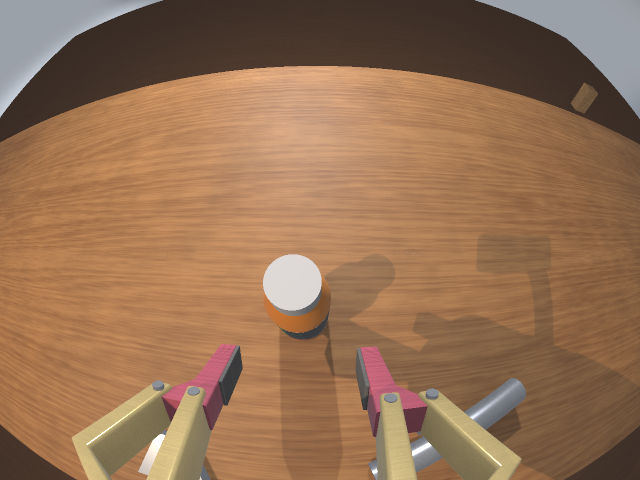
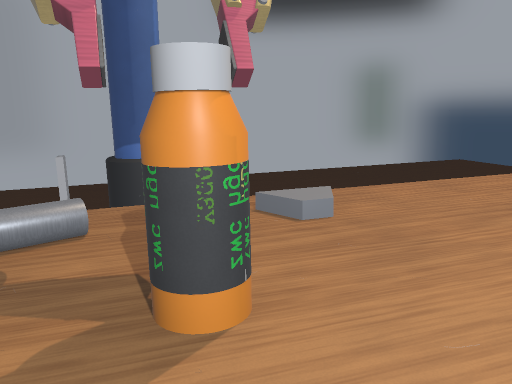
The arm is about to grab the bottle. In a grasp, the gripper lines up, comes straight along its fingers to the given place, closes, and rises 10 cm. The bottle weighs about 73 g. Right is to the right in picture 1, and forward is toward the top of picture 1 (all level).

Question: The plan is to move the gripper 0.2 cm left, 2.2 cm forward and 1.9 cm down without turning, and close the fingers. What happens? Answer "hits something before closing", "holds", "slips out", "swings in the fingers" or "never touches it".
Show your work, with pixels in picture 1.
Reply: Open fingertips: [249, 319] and [347, 320]
Their height above the table: 7.2 cm
Way in: clear.
The fingers overlap it by 0.8 cm from their tips.
They meet a corner or a slope.
That's too steep for friction to hold.
Answer: slips out
